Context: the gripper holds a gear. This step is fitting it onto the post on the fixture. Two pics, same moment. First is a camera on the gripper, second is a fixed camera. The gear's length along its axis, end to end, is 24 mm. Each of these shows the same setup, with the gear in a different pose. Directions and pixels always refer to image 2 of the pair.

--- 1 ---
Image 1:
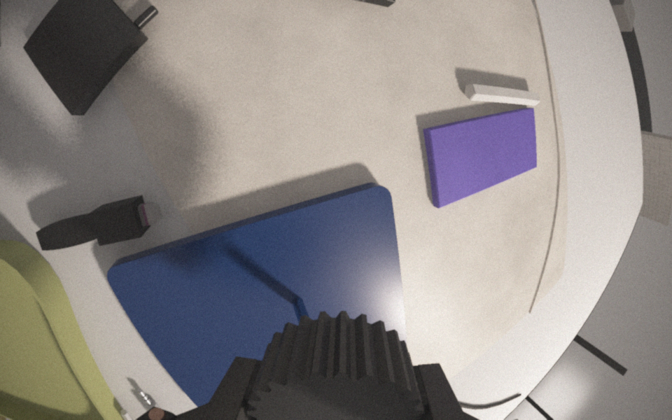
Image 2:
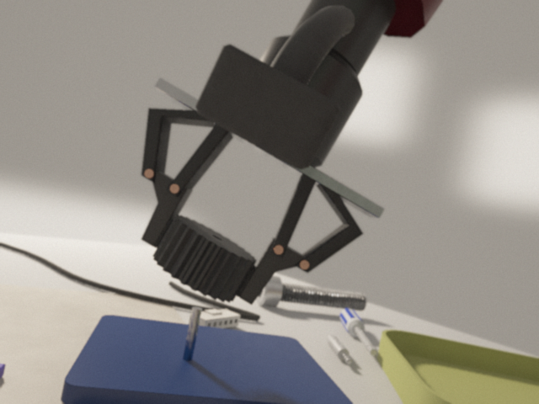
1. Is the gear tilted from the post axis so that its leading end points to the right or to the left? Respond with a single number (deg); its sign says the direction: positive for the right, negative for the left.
-19
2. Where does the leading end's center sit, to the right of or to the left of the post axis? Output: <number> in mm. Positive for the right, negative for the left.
-5
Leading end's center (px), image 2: (193, 277)
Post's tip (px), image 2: (197, 308)
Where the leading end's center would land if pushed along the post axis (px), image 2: (188, 306)

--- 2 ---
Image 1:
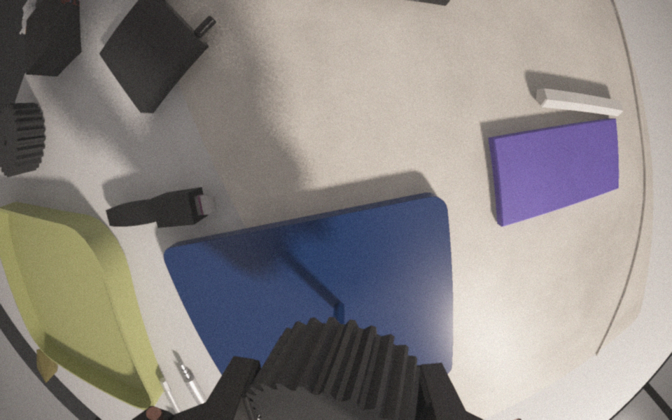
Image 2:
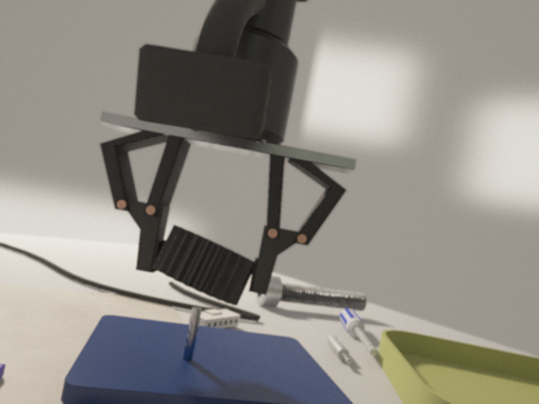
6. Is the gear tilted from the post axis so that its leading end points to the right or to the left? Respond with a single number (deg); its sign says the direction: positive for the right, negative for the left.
-15
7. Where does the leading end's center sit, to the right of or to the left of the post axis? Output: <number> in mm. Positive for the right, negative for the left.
-3
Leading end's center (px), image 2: (195, 286)
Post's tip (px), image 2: (197, 308)
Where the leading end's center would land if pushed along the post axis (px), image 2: (191, 307)

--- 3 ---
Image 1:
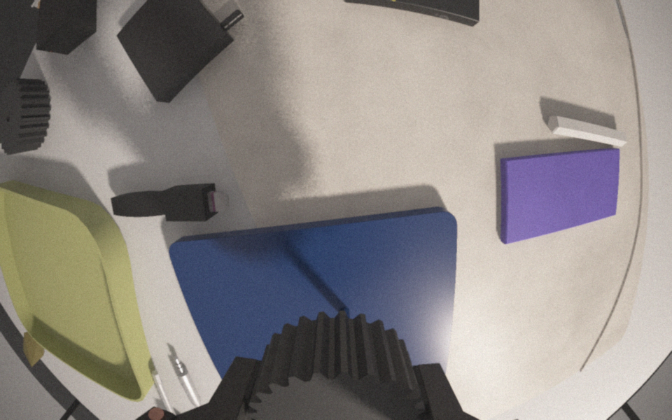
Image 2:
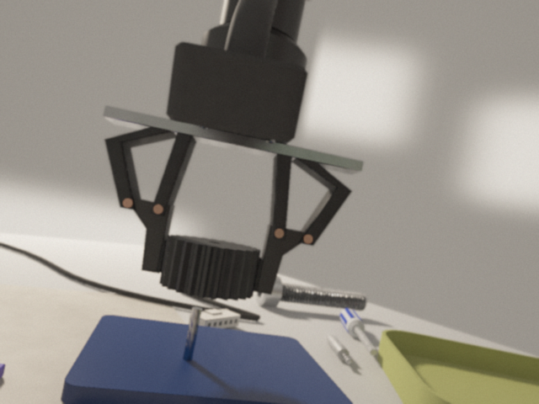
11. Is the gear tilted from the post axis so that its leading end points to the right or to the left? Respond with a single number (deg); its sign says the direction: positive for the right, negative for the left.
1
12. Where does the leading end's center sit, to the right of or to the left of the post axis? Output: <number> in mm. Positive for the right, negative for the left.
3
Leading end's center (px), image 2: (206, 288)
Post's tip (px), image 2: (197, 308)
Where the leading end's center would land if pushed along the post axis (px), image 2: (202, 310)

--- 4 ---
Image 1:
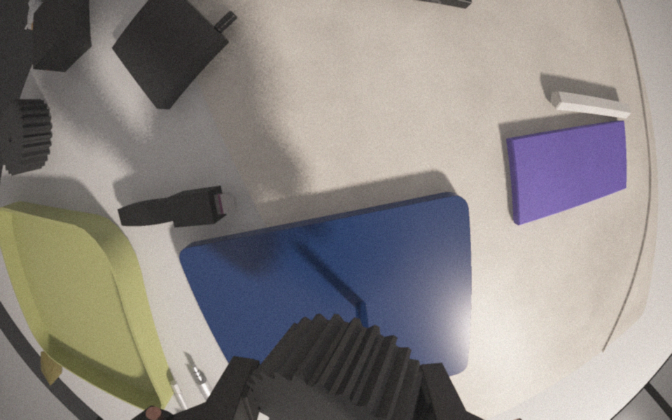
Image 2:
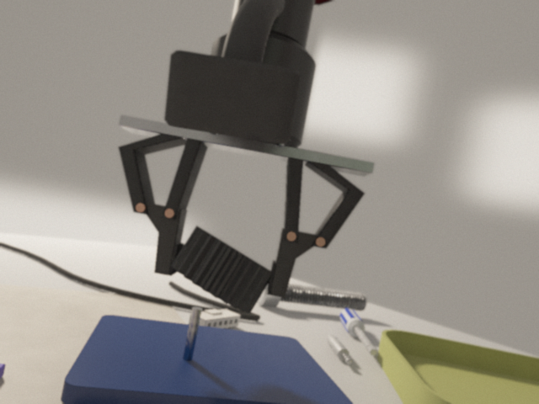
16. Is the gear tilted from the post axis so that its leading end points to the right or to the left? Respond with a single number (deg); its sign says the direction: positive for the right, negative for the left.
-21
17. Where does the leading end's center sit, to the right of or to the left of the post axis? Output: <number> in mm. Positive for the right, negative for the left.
5
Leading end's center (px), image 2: (211, 288)
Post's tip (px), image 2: (197, 308)
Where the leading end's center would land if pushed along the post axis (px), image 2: (207, 310)
